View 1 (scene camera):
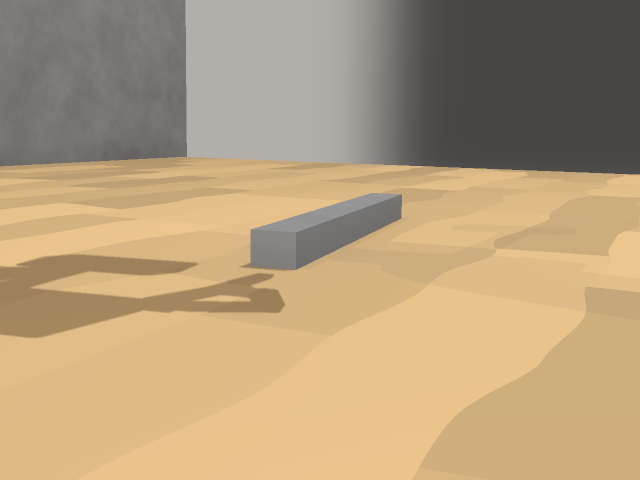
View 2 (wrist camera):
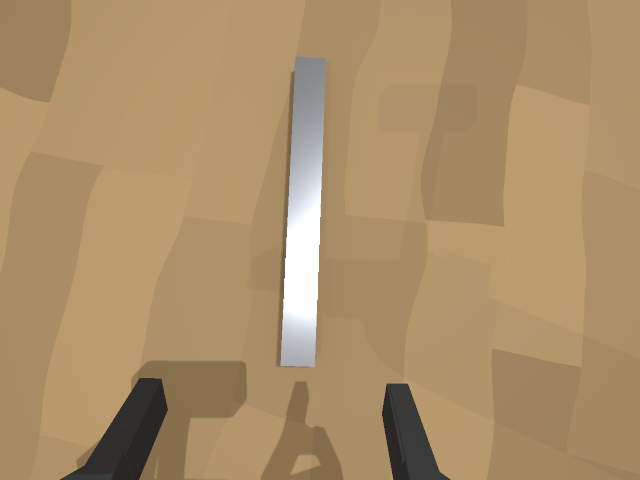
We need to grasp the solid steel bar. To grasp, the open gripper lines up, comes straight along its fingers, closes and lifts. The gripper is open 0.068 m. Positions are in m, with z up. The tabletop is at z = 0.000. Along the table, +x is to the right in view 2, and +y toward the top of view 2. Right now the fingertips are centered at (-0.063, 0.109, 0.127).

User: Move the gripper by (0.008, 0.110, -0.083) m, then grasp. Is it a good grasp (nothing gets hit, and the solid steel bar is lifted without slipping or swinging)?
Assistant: No

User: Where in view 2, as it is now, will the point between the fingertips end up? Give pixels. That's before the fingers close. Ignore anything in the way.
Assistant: (306, 153)

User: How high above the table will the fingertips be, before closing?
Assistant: 0.044 m
